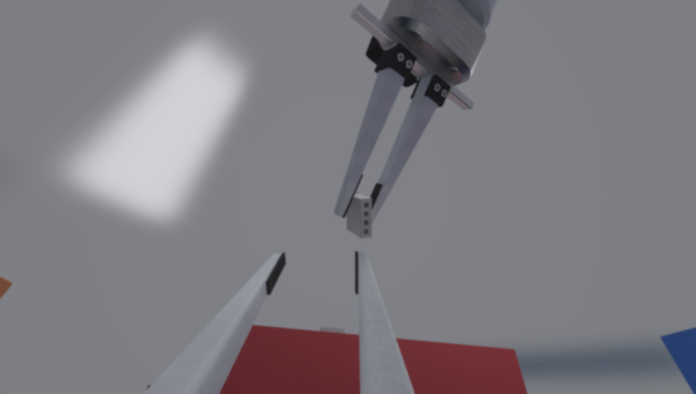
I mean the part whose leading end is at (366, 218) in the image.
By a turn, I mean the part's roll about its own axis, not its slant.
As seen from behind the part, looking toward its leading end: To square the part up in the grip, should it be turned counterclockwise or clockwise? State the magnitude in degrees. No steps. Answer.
Counterclockwise, 26°

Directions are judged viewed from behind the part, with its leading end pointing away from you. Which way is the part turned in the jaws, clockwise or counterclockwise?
Clockwise

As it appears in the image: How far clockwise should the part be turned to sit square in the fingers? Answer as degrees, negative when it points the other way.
26
